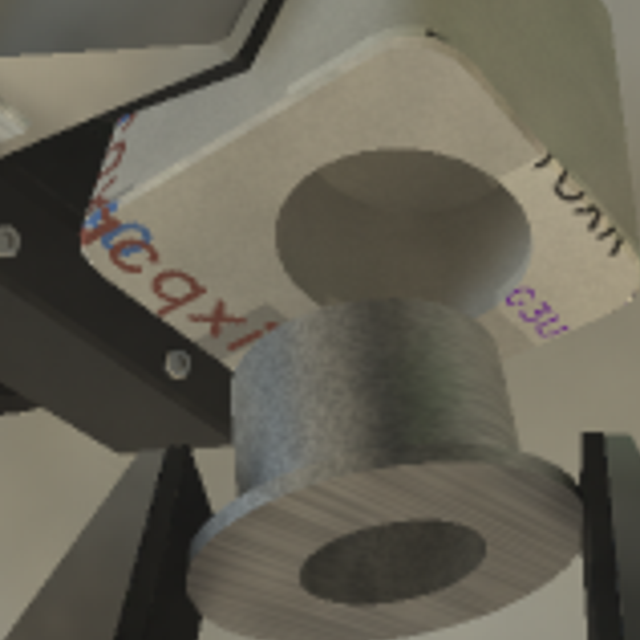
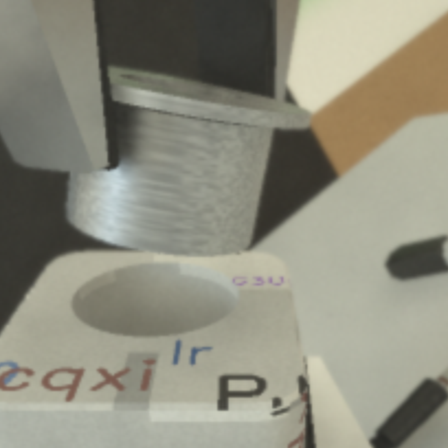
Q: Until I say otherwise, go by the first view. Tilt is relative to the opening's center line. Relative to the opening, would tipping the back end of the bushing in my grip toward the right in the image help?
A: No
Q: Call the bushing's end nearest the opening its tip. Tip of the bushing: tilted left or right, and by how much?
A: Left by 11°
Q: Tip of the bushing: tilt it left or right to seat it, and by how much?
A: Right by 11°
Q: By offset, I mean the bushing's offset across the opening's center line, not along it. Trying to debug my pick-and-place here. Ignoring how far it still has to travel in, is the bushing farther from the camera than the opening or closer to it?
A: Farther
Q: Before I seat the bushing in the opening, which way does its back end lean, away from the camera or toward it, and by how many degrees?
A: Away from the camera, by 5 degrees.
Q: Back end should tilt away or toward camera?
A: toward
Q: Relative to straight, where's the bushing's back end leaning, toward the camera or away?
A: It's leaning away from the camera.
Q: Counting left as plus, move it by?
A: -3.1 mm
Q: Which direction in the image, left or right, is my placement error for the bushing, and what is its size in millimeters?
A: Left, 3.1 mm
